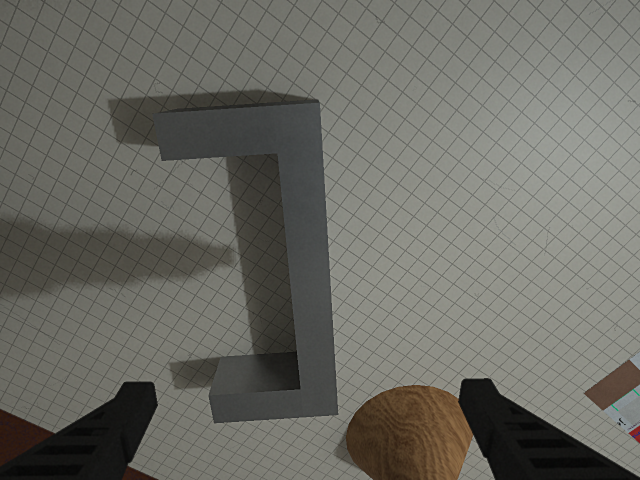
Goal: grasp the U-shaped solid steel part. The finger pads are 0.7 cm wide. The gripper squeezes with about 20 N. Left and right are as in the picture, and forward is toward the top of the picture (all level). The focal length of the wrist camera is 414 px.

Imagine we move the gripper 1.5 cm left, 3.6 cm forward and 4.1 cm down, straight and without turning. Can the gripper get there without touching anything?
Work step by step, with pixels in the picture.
Path of the gripper's tip: (309, 392) to (266, 231)
Height above the table: 10.5 cm to 6.4 cm
Nothing is in the way.
Answer: Yes

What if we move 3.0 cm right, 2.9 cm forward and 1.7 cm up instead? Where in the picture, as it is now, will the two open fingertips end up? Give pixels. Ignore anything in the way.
(245, 343) and (626, 340)

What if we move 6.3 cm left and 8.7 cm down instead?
(87, 269) and (272, 269)

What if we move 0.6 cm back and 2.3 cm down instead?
(181, 360) and (435, 358)

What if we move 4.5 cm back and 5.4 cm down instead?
(211, 390) and (407, 388)

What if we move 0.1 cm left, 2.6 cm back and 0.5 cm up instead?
(160, 473) and (451, 469)

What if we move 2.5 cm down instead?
(181, 342) and (435, 341)

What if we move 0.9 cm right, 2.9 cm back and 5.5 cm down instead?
(229, 358) and (429, 356)
